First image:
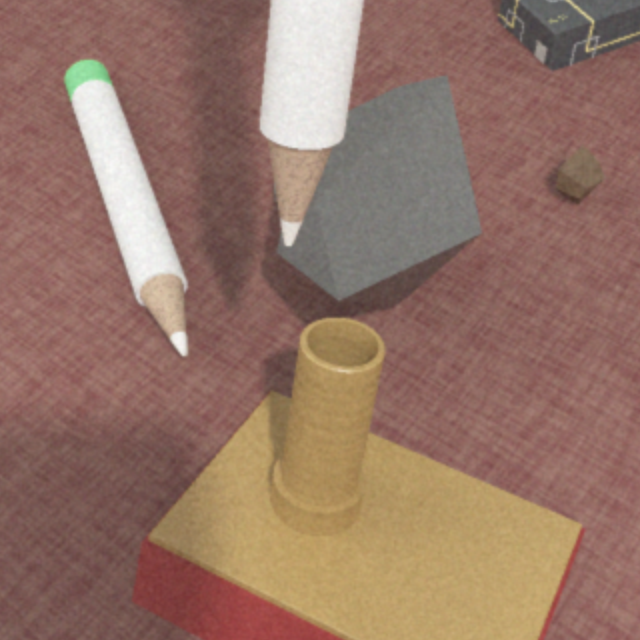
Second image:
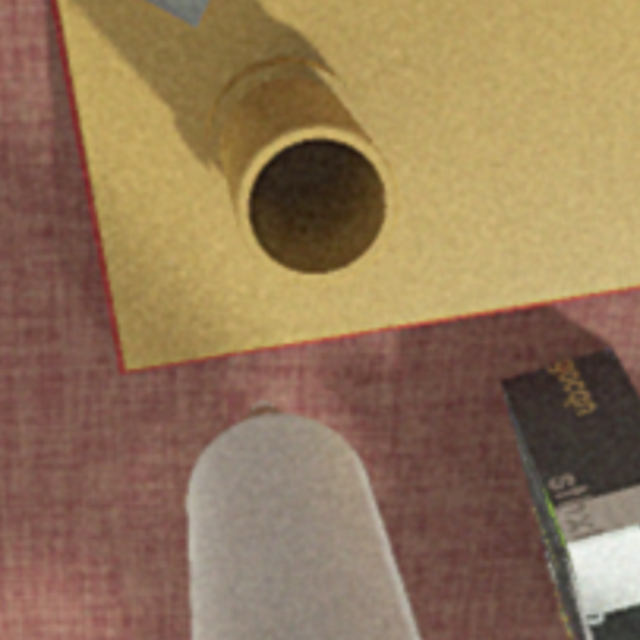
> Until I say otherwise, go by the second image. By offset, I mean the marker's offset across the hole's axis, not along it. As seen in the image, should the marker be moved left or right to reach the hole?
Right
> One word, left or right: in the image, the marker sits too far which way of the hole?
left
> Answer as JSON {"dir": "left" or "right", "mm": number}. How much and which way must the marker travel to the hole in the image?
{"dir": "right", "mm": 8.4}
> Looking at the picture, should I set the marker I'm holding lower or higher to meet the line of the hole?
higher
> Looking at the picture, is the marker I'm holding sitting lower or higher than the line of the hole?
lower
